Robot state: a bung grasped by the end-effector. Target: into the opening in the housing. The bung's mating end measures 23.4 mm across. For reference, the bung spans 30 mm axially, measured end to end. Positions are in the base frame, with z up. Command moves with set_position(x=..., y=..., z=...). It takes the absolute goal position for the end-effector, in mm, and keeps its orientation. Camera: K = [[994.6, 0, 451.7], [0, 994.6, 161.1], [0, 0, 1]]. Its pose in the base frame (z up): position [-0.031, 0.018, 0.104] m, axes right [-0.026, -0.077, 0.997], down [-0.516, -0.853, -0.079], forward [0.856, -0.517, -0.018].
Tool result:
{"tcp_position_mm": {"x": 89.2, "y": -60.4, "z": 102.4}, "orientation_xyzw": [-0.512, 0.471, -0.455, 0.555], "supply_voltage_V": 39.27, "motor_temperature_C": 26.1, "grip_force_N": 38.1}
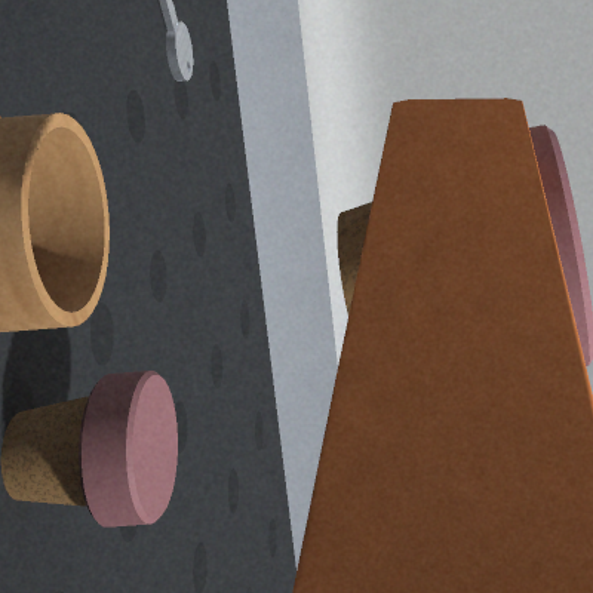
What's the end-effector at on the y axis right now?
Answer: -60.4 mm

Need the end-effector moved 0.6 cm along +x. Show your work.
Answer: Now at {"x": 89.2, "y": -60.4, "z": 102.4}
Move by {"x": 6.0, "y": 0.0, "z": 0.0}
x: 89.2 + 6.0 = 95.2
y: -60.4 + 0.0 = -60.4
z: 102.4 + 0.0 = 102.4
Answer: set_position(x=95.2, y=-60.4, z=102.4)
